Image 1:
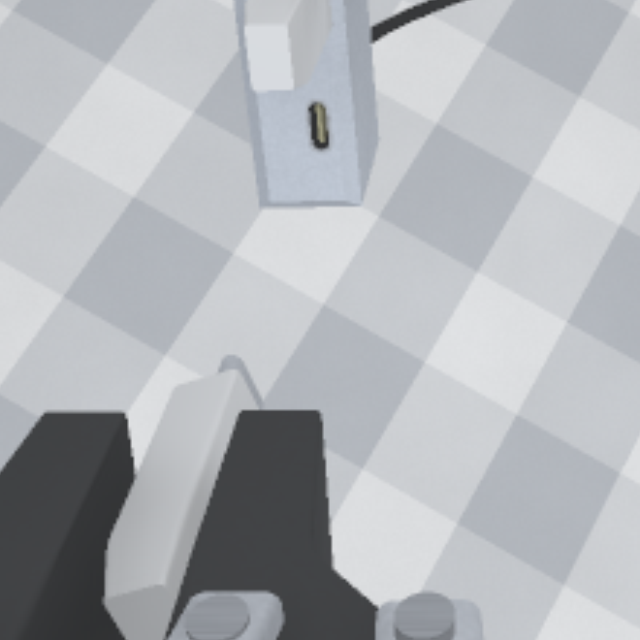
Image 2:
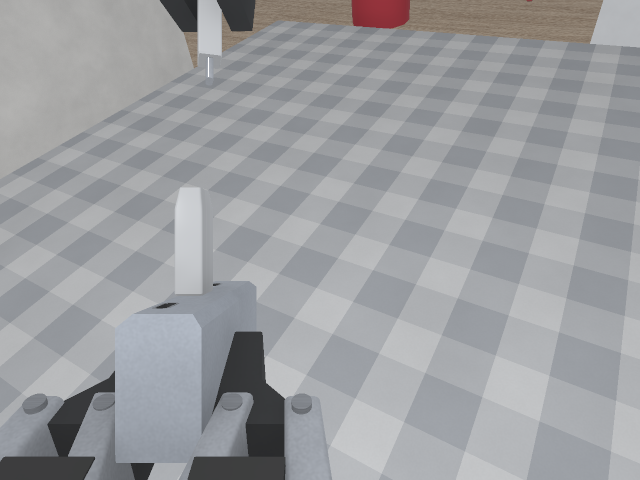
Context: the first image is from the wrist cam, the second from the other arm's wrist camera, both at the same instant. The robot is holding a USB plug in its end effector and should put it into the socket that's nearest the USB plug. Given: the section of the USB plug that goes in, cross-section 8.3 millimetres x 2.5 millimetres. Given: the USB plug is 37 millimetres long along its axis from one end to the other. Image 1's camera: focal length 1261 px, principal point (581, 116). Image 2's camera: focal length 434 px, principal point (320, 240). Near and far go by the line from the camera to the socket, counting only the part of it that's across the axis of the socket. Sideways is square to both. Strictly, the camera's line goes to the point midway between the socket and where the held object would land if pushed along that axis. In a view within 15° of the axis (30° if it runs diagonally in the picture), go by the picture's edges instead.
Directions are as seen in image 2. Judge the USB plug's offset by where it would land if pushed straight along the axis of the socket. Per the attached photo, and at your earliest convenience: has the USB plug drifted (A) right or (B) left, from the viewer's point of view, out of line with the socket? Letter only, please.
B
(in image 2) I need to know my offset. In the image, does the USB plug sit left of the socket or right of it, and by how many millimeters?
Left of it, 1.6 mm
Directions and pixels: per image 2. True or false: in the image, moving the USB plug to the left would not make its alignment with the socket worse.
False
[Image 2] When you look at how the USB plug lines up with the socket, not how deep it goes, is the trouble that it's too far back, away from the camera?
Yes
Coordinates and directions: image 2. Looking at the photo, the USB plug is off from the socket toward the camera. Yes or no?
No
